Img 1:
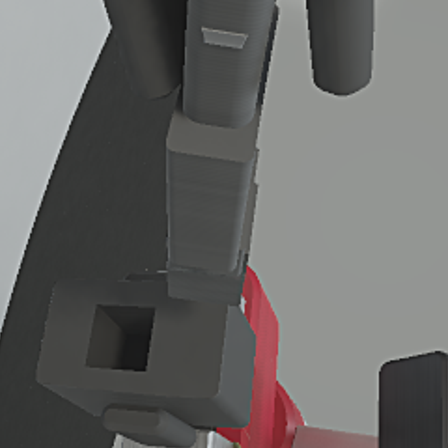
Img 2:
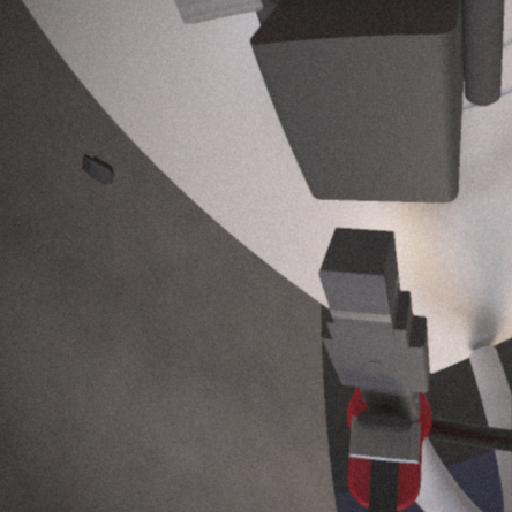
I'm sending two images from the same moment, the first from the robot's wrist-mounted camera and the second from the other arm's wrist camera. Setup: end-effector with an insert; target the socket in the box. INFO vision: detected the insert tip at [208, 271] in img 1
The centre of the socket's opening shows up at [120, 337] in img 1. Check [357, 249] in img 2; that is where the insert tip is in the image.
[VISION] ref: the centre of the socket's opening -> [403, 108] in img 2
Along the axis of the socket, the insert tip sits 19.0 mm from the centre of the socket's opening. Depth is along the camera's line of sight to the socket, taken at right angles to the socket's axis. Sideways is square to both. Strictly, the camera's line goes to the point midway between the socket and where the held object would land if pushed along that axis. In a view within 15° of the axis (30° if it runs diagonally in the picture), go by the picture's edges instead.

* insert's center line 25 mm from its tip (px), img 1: [213, 210]
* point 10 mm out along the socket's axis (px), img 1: [104, 322]
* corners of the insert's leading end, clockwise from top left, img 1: [181, 237], [245, 246], [237, 306], [170, 296]
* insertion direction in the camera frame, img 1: [0.00, 0.50, 0.87]
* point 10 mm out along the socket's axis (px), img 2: [407, 138]
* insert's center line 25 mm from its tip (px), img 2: [370, 314]
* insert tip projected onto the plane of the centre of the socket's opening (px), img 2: [335, 200]
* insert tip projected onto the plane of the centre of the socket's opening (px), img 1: [228, 304]
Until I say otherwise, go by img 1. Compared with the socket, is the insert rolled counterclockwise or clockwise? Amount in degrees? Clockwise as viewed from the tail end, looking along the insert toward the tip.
0°
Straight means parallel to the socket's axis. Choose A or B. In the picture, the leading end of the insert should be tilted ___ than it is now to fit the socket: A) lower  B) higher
B
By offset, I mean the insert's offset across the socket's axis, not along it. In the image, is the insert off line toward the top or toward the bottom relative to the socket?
Toward the top
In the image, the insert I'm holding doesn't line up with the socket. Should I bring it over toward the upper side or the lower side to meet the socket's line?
lower
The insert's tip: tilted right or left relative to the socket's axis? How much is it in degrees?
16° left
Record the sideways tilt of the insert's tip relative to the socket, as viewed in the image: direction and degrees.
Left, 16°
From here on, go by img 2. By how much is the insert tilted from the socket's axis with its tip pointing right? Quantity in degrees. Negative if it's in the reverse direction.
8
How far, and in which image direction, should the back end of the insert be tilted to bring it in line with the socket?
8° to the right
